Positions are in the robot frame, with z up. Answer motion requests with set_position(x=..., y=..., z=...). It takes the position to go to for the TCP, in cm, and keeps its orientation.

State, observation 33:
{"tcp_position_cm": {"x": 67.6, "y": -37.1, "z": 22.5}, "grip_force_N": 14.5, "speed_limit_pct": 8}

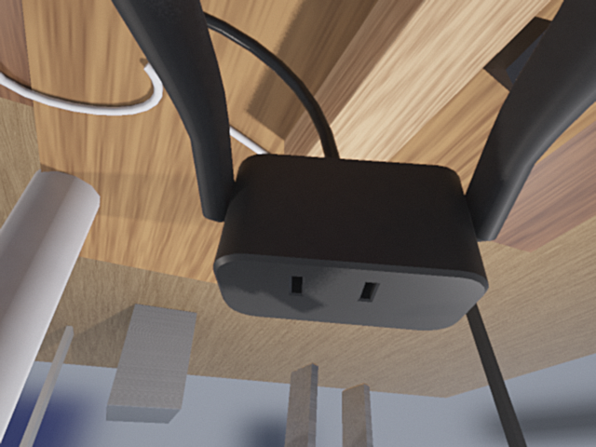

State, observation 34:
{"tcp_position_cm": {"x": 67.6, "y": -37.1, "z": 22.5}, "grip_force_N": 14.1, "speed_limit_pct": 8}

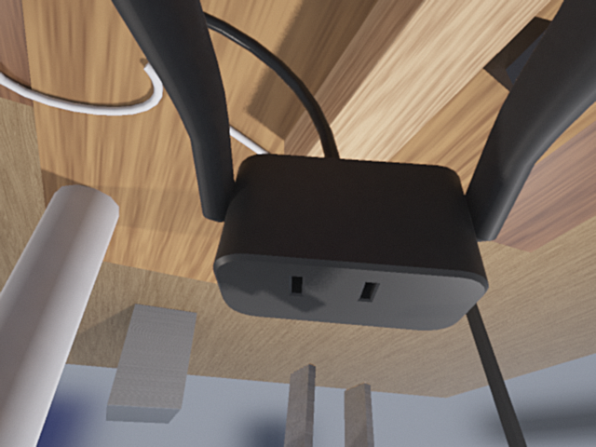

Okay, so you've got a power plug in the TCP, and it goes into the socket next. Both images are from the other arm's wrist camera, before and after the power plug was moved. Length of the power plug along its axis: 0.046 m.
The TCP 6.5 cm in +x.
set_position(x=74.1, y=-37.1, z=22.5)
